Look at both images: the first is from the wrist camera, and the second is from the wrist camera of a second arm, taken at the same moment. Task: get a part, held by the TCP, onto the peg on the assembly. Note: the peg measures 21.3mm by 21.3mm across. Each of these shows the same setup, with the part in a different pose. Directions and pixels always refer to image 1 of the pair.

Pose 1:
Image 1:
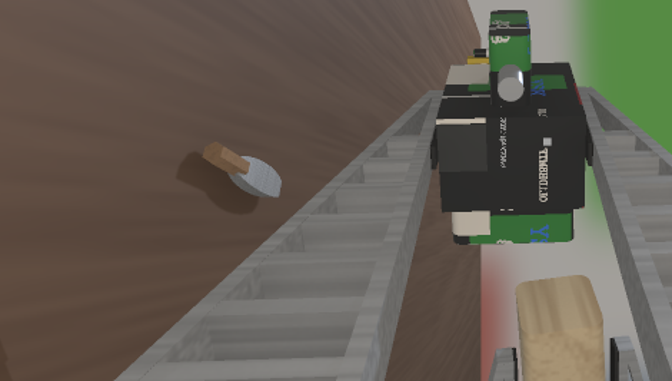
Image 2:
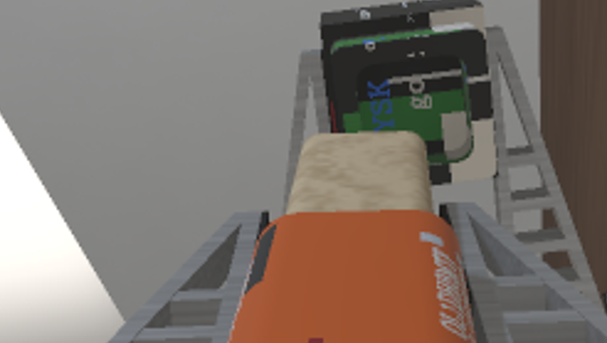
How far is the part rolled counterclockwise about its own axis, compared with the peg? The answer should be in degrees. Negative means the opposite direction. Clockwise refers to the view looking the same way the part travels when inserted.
-5
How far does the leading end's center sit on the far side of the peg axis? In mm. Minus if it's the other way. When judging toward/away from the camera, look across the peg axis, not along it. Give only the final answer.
5.2
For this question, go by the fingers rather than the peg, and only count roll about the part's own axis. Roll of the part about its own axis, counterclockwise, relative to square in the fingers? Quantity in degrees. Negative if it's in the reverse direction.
0
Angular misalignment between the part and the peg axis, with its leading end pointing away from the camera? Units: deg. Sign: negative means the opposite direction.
4
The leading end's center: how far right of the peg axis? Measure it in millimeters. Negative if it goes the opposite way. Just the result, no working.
-10.1

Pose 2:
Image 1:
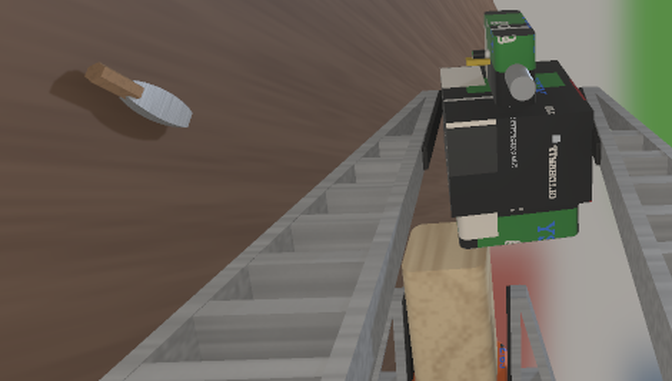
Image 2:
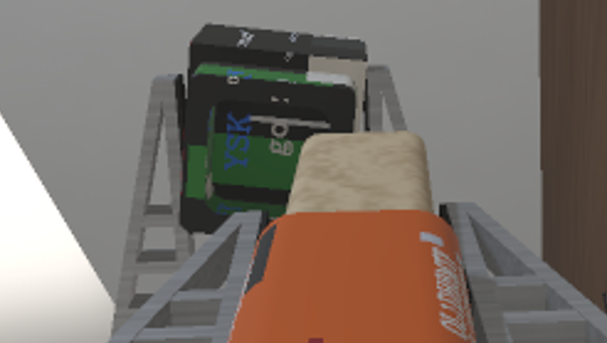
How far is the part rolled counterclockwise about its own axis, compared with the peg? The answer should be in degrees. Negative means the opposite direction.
8
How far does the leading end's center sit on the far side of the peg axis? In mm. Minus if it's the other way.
1.8
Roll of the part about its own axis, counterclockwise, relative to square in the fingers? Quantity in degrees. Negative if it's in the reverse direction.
8
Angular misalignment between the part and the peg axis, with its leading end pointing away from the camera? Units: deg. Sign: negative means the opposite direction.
3
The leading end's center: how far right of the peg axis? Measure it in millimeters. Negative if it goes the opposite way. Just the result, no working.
18.0

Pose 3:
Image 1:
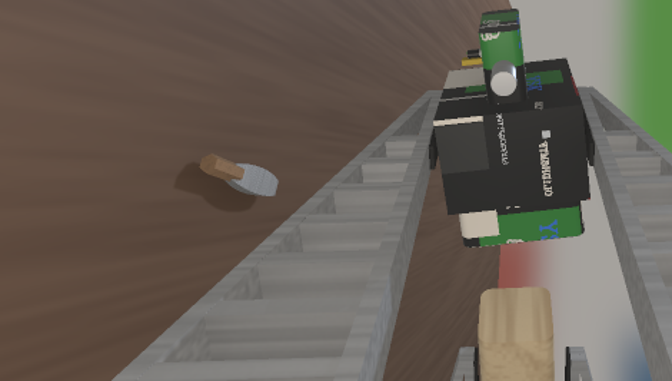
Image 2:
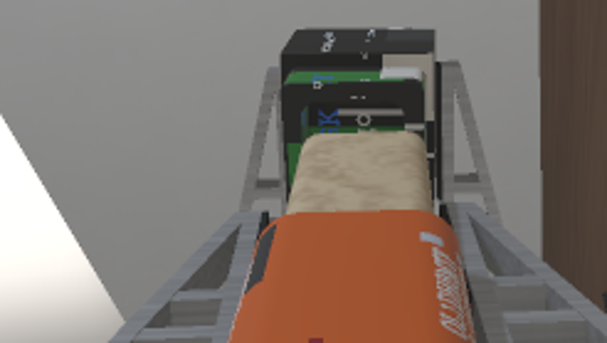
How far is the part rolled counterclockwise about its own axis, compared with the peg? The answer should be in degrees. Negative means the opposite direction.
1
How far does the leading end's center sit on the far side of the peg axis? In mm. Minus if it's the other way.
-5.2
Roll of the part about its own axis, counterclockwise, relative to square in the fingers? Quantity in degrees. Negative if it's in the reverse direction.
0
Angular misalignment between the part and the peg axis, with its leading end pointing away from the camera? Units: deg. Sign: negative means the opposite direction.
-2
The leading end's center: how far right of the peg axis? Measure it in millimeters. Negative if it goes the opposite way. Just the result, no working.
3.2

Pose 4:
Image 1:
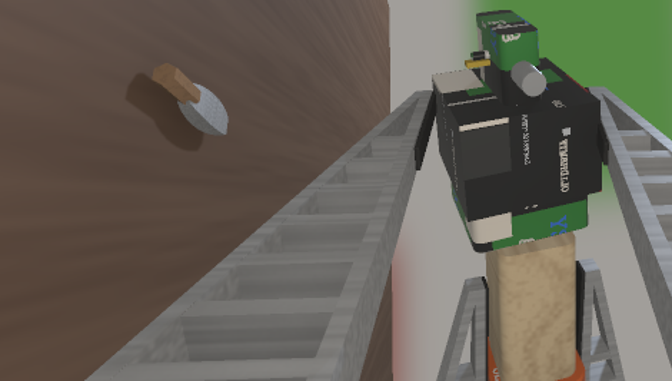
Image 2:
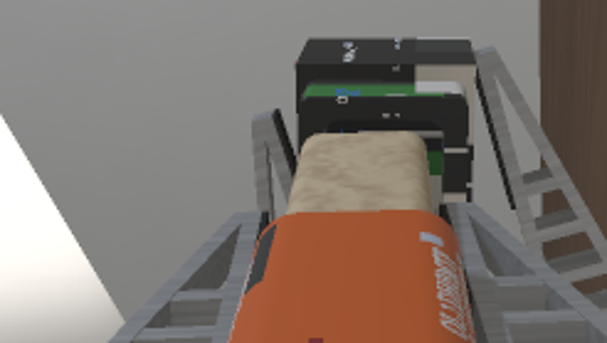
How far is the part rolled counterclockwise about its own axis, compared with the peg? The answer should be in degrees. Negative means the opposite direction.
2
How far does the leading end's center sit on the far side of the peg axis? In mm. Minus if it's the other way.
-0.7
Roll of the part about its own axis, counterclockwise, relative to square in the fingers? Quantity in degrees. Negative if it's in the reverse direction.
17
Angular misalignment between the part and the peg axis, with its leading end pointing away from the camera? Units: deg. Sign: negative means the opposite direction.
1
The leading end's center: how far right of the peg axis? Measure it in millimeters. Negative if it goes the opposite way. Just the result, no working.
-3.0

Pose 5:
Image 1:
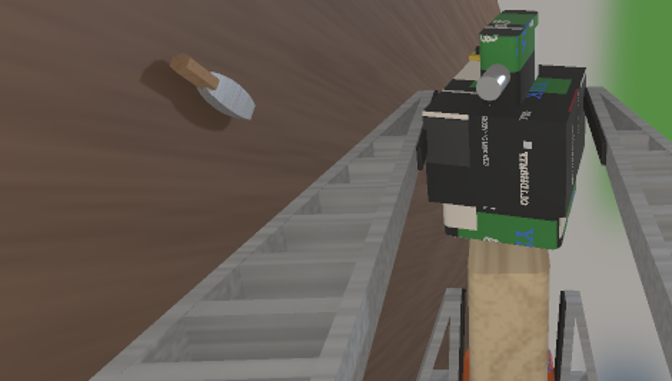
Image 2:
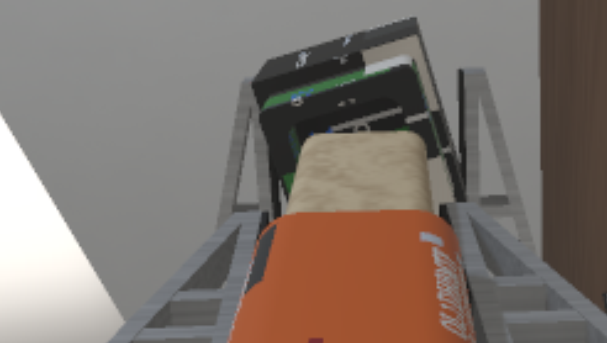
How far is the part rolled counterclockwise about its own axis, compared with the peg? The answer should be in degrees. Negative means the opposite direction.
-15
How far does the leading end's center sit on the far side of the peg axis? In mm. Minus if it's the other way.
1.1
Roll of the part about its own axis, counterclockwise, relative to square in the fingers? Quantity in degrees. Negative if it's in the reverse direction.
-14
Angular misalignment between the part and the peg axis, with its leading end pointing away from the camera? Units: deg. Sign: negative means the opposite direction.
2
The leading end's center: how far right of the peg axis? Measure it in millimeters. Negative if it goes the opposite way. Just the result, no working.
1.5
